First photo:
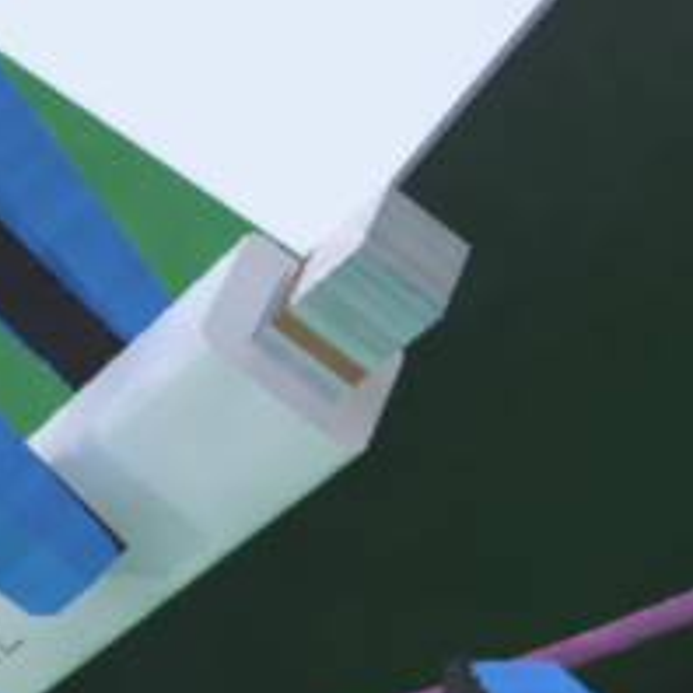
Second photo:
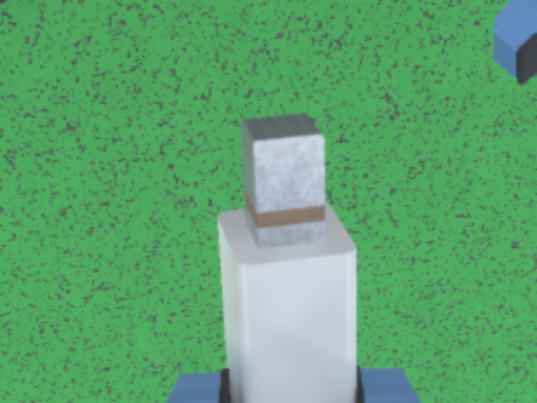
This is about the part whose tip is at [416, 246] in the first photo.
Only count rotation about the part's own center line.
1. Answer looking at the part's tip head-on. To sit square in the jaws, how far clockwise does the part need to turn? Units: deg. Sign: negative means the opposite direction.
12
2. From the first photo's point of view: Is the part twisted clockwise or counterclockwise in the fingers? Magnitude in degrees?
12 degrees counterclockwise
